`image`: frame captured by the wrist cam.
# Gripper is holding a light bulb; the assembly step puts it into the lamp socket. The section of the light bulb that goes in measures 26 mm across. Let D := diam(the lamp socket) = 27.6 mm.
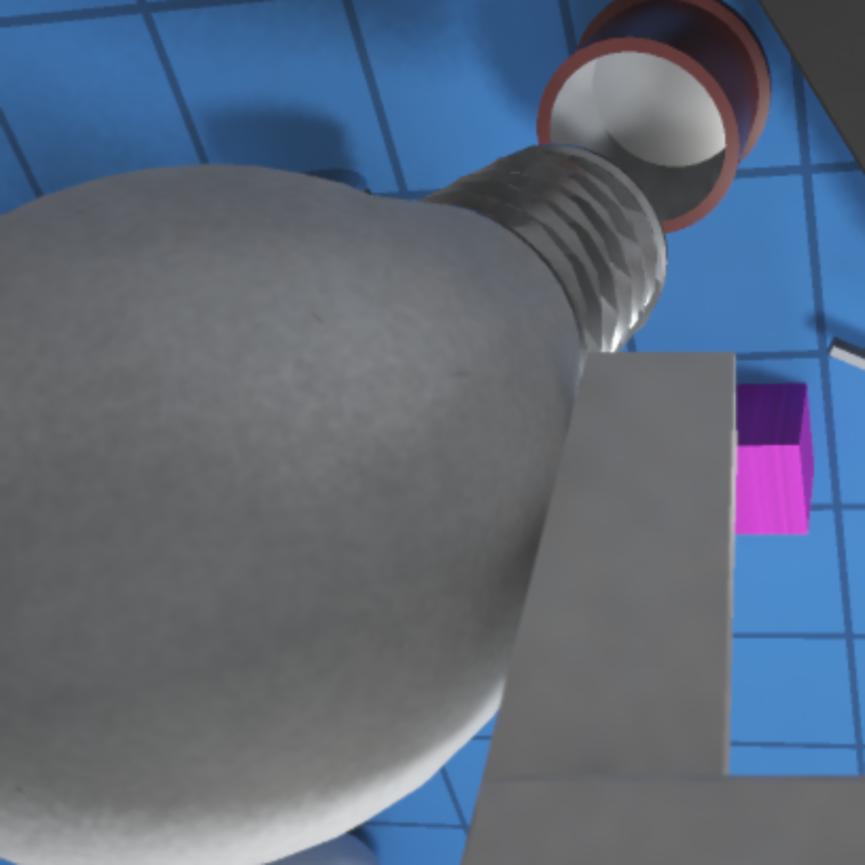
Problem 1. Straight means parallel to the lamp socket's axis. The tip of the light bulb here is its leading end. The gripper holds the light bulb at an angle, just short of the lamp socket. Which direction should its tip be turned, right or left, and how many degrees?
Left, 9 degrees

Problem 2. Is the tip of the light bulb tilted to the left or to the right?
The tip is tilted to the right.

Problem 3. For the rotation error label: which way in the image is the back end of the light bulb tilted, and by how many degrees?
Left, 9°

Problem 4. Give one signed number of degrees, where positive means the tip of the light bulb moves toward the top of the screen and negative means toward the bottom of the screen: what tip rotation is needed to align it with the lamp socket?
5

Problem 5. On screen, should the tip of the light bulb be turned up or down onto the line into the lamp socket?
up

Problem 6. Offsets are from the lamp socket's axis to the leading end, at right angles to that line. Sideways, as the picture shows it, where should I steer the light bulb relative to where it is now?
Further left

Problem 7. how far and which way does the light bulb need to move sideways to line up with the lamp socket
0.7 mm left
